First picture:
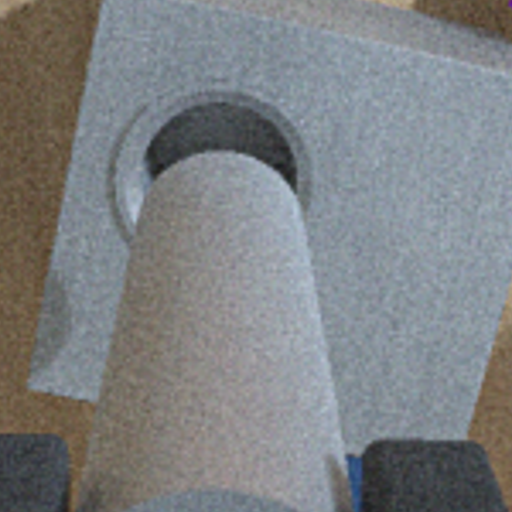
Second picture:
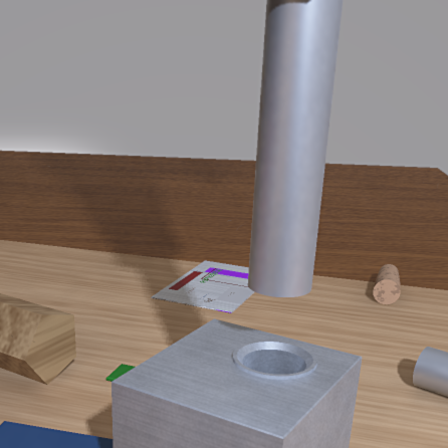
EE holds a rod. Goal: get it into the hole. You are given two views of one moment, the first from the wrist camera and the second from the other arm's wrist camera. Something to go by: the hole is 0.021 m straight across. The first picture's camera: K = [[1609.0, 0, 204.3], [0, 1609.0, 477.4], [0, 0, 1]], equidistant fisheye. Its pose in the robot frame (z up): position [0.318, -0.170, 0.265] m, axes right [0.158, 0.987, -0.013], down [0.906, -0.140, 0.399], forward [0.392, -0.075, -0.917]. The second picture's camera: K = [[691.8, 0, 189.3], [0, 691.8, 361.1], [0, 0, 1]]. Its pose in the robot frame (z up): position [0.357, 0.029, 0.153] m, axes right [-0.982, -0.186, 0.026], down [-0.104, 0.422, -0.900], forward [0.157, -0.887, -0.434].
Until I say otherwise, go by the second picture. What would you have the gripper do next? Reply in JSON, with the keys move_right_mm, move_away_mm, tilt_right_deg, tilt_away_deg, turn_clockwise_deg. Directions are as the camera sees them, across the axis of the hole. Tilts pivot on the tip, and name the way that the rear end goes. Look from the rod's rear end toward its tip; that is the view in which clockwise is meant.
{"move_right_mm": 0.5, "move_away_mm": 0.2, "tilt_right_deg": 0, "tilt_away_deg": 0, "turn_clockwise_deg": 0}
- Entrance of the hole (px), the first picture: [218, 182]
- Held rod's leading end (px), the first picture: [219, 233]
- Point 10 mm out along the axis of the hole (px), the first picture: [218, 200]
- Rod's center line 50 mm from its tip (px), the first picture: [217, 377]
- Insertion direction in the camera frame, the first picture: [0.01, -0.40, 0.92]
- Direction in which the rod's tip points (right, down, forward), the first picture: [0.01, -0.40, 0.92]
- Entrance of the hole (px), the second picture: [274, 357]
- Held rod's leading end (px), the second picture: [279, 286]
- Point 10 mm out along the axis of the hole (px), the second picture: [277, 329]
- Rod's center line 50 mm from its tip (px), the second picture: [294, 118]
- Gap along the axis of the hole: 24.5 mm
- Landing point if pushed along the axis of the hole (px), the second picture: [273, 357]
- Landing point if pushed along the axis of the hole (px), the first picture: [220, 186]
